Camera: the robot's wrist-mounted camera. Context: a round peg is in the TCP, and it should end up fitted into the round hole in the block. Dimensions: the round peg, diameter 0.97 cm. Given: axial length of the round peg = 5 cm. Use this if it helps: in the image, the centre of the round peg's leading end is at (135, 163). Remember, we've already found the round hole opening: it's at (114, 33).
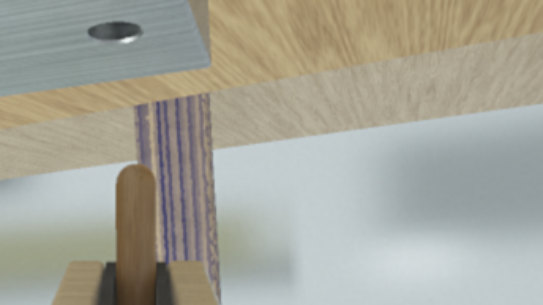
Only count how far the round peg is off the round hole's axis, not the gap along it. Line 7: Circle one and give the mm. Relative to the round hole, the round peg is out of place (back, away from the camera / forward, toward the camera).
Back, away from the camera, 21.0 mm
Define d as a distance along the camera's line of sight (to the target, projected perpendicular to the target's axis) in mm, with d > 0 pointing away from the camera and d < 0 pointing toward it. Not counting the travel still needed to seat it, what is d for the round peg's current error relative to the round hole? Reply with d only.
21.0
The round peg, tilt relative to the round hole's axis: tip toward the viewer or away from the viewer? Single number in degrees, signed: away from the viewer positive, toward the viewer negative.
0
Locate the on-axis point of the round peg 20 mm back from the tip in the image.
(135, 248)
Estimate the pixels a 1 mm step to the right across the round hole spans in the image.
5.0
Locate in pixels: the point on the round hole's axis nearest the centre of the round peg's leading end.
(122, 147)
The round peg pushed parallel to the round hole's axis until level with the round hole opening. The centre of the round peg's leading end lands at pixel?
(129, 66)
